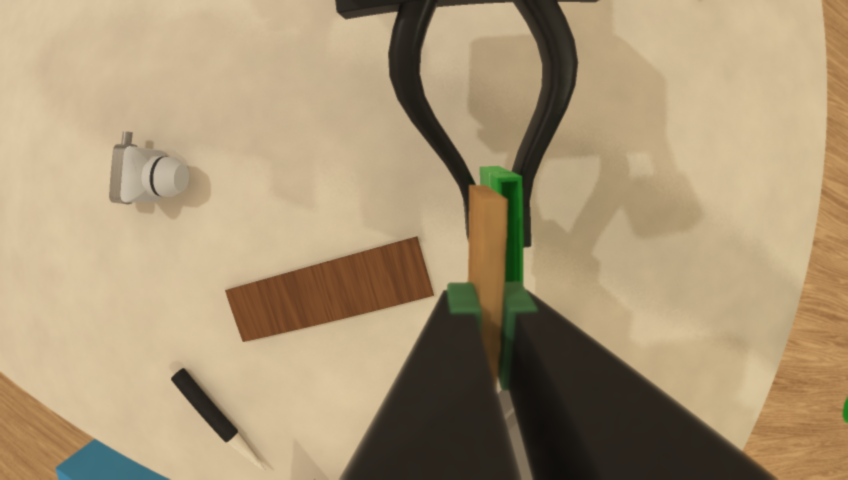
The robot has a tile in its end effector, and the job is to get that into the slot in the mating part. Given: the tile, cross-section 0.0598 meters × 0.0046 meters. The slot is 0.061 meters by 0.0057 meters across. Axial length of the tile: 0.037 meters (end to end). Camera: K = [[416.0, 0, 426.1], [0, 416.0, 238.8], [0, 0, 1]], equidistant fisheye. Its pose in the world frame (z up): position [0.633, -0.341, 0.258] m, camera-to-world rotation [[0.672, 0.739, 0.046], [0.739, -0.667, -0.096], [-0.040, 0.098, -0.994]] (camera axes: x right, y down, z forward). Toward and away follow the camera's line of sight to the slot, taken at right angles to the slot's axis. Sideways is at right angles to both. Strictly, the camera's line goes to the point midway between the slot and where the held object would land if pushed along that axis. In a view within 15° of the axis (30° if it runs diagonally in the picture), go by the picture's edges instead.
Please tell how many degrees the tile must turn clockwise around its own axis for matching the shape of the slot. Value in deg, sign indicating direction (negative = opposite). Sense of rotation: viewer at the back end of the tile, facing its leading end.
-4

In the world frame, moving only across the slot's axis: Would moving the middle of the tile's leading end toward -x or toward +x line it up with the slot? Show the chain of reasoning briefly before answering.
Move to the right ≈ 13.0 mm, along [0.29, 0.96, 0.03]
Move away from the viewer ≈ 8.3 mm, along [0.95, -0.28, -0.16]
x: 13.0 × 0.29 + 8.3 × 0.95 = 11.7 mm
Answer: +x

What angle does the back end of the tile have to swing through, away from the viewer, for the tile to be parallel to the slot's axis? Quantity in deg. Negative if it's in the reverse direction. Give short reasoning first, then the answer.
Leading end at (475, 289)
30 mm back along its center line: (486, 332)
If it were straight, that would be at (489, 337)
The difference has a component of 6.5 px toward the viewer
At about 3.92 px/mm, that's 6.5 / 3.92 = 1.7 mm
Its back end leans asin(1.7 / 30) = 3° that way, so its leading end points away from the viewer
Answer: 3

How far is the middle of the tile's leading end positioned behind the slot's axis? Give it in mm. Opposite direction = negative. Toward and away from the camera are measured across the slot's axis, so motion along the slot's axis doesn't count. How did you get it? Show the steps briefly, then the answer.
Leading end at (475, 289), slot at (511, 269)
Gap along the axis ≈ 22.5 mm
Pushed straight in, it lands at (467, 265)
Its miss has a component of 22.8 px toward the viewer
Scale that way ≈ 2.73 px/mm
Offset = 22.8 / 2.73 = 8.4 mm
Answer: -8.4

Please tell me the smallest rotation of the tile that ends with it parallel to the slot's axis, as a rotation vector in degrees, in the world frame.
[1, 3, 0]

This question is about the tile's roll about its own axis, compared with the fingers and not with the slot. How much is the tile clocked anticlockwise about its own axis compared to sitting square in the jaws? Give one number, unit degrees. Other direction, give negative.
0

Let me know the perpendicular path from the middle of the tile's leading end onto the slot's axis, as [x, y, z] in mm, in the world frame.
[11.6, 10.2, -0.9]

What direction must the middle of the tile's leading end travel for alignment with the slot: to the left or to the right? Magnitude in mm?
right, 13.0 mm

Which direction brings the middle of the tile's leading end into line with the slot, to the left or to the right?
right

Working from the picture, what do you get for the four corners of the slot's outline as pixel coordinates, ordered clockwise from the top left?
(501, 181), (518, 181), (519, 346), (504, 347)

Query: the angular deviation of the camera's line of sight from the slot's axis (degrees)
22°

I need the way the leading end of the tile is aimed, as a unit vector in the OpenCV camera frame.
[0.03, -0.20, 0.98]

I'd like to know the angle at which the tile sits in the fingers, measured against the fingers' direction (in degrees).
3°

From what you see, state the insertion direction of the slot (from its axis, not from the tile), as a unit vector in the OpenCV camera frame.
[0.00, -0.25, 0.97]

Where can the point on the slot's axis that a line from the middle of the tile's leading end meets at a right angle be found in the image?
(526, 294)
